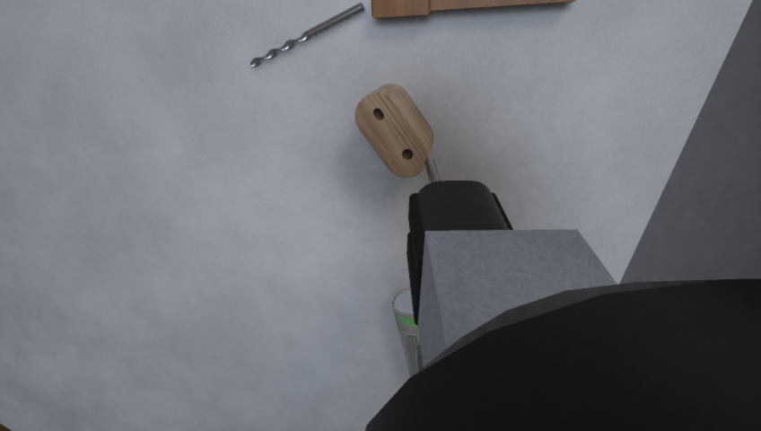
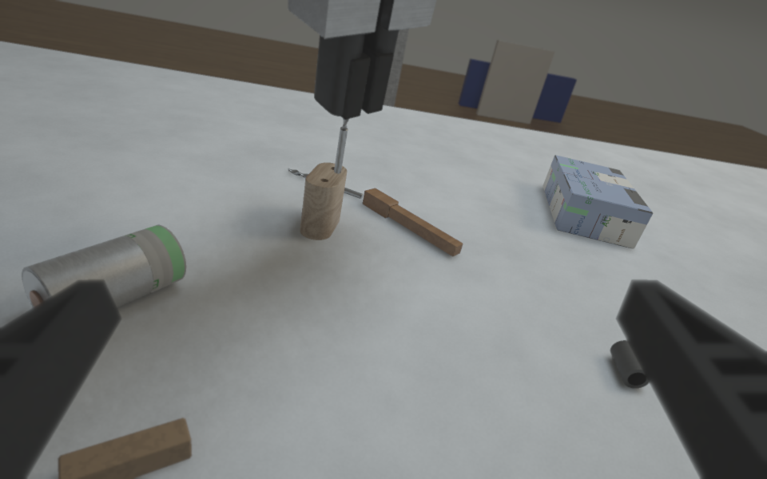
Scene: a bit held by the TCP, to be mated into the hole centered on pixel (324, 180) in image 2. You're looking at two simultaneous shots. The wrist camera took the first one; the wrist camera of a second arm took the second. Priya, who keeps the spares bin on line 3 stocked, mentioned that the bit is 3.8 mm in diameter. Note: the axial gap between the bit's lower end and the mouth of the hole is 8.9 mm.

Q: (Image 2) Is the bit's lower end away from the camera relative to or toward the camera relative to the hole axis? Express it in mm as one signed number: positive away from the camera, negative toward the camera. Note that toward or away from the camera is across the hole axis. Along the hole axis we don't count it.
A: -7.2
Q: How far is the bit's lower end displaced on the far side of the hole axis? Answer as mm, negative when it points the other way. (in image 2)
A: -7.2
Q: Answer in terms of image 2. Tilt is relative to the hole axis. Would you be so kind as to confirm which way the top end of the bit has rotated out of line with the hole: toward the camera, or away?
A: Toward
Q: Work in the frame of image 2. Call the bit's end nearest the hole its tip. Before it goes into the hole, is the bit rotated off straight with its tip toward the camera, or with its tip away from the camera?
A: It's rotated with its tip away from the camera.
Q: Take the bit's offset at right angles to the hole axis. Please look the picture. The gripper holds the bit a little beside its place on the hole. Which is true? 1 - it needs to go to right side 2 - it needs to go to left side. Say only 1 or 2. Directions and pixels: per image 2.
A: 2
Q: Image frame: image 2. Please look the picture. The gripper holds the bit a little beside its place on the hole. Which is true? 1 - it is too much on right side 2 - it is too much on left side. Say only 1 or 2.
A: 1
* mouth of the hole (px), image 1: (407, 154)
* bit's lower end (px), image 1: (429, 161)
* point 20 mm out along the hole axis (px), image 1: (400, 170)
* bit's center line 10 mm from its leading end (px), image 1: (433, 174)
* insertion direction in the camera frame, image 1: [0.19, -0.41, 0.89]
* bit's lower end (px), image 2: (337, 172)
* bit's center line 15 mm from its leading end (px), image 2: (341, 148)
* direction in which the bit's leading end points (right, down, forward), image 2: [-0.19, 0.69, 0.70]
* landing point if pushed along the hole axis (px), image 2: (335, 187)
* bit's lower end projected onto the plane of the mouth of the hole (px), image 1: (431, 155)
